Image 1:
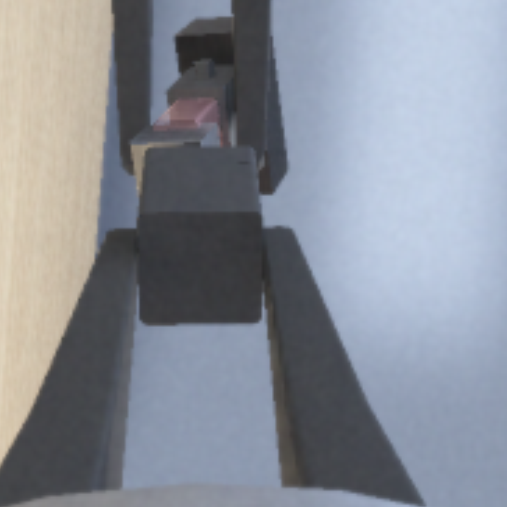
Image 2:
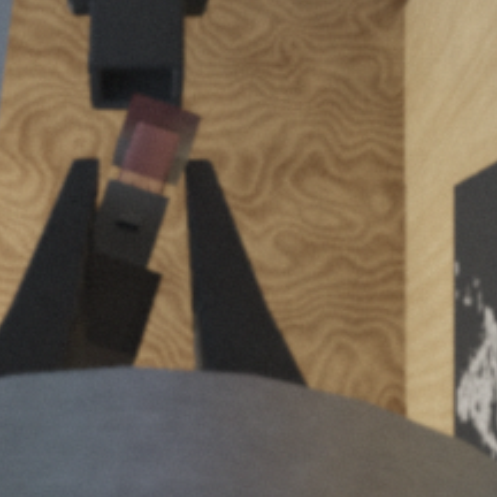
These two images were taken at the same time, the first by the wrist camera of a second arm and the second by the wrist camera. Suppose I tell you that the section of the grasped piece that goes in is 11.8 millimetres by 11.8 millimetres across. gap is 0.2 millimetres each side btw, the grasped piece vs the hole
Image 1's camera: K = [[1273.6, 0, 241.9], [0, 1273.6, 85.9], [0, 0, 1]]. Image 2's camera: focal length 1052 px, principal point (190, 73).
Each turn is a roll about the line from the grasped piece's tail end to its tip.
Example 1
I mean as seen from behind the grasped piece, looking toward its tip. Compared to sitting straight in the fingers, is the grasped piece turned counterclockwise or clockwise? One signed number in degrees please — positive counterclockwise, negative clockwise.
-7
